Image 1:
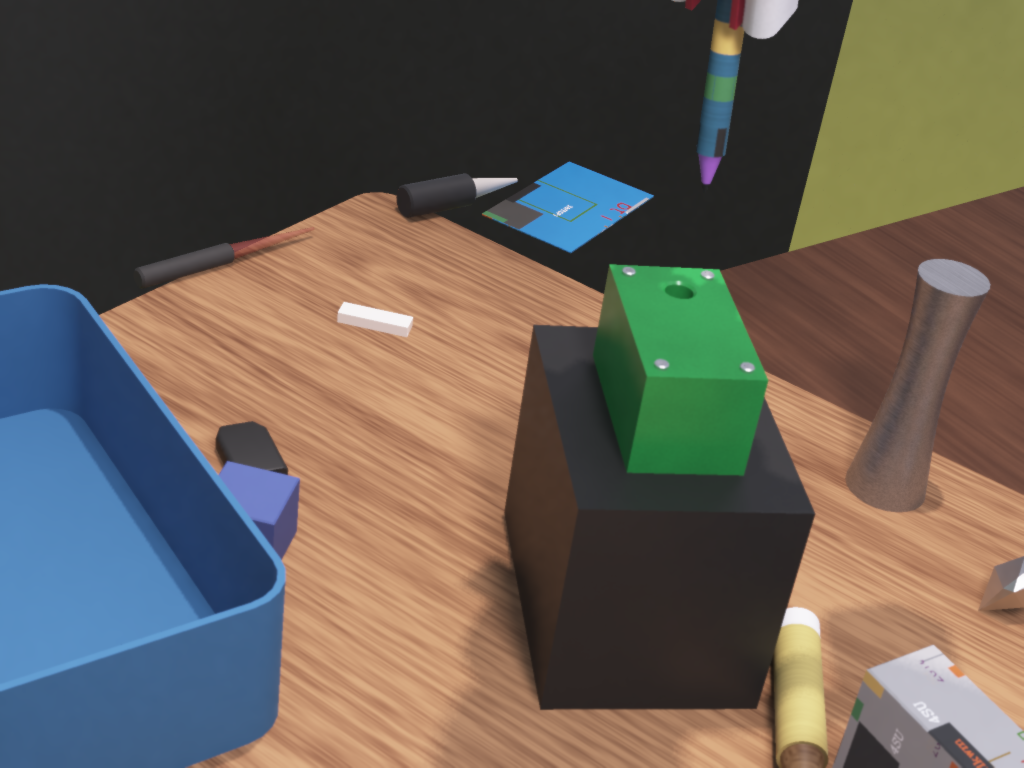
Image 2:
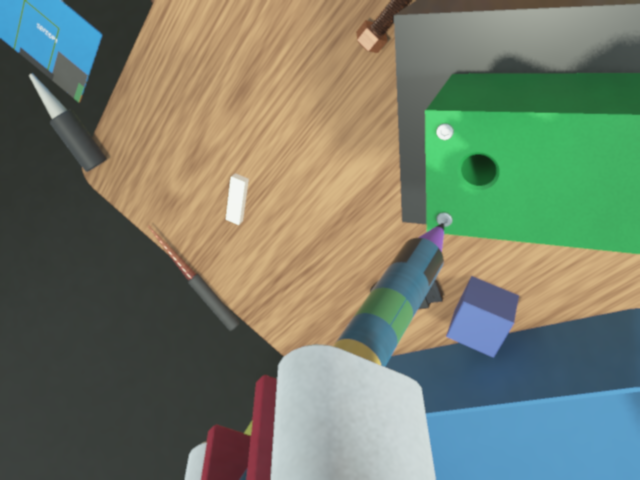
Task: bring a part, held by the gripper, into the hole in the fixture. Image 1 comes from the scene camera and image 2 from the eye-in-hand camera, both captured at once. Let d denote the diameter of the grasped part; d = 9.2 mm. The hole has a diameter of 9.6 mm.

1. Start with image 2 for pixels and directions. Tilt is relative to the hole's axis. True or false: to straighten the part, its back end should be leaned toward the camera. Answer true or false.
true

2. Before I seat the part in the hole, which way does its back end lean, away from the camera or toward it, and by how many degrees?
Away from the camera, by 4 degrees.

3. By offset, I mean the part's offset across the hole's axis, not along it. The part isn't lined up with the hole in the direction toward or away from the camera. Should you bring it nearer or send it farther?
Farther

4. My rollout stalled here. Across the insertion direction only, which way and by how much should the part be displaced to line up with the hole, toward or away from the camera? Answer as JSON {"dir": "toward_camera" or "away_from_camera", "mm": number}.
{"dir": "away_from_camera", "mm": 1}

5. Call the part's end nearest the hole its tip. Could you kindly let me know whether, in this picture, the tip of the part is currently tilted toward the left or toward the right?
The tip is tilted toward the right.

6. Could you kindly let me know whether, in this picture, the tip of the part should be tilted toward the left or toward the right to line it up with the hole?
The tip should be tilted toward the left.

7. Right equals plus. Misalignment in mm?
-3 mm

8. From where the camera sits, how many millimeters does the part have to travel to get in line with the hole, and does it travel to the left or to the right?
3 mm, to the right

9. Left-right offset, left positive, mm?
3 mm
